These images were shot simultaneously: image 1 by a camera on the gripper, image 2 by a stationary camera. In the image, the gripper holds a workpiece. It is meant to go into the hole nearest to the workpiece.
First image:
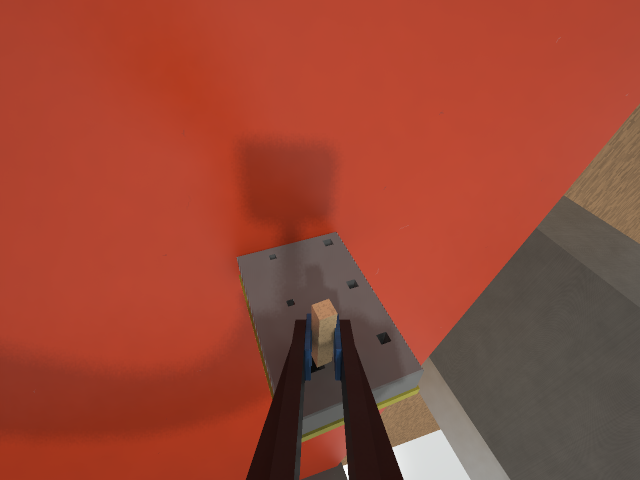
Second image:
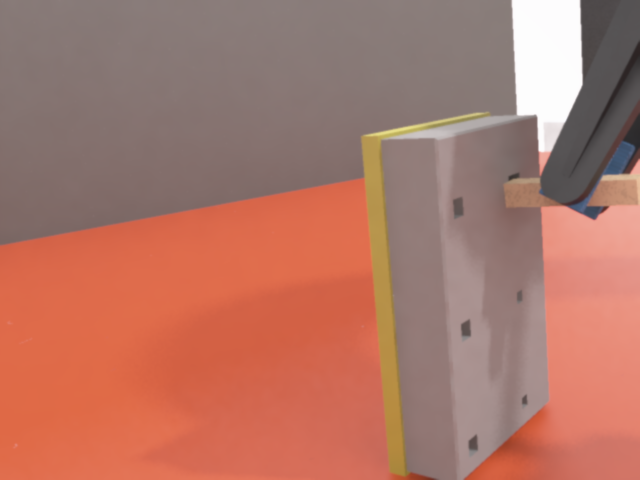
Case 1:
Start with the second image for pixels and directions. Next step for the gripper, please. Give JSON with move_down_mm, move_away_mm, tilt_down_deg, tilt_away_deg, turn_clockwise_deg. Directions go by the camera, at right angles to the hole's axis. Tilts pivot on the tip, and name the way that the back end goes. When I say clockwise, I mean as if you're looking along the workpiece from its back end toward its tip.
{"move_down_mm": -2.1, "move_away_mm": 3.8, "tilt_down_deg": 2, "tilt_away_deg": 1, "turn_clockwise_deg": 4}

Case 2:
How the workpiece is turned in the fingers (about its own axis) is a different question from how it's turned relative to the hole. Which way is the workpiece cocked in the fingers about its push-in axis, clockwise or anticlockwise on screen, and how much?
anticlockwise, 24.5°

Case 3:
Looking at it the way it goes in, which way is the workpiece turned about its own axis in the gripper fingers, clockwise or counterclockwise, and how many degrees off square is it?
24.5° counterclockwise
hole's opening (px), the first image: (314, 363)
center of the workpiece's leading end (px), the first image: (321, 357)
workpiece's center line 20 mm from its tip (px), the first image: (322, 336)
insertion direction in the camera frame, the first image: [-0.01, 0.73, 0.68]
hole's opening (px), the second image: (514, 186)
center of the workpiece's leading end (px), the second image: (510, 193)
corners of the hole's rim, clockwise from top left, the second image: (508, 176), (519, 172), (520, 196), (509, 201)
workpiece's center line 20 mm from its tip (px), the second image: (569, 191)
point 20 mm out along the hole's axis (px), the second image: (573, 187)
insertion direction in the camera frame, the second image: [-0.78, -0.05, 0.62]
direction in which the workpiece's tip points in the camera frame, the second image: [-0.77, -0.01, 0.63]
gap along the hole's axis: 0.03 cm
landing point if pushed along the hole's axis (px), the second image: (509, 193)
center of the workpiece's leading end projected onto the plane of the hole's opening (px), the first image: (321, 357)

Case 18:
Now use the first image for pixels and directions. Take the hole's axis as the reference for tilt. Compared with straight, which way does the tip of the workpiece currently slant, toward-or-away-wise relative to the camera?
Away from the camera

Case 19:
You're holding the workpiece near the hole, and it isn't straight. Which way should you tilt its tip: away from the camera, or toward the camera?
toward

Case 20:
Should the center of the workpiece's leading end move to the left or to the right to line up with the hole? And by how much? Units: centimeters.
0.33 cm left

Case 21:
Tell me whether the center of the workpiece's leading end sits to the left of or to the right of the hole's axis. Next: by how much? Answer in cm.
0.33 cm right

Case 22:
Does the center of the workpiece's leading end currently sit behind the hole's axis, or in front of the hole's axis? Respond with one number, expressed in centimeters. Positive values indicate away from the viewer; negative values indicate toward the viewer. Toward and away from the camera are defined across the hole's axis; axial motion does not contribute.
0.28

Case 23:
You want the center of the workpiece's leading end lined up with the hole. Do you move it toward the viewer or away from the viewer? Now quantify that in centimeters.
0.28 cm toward
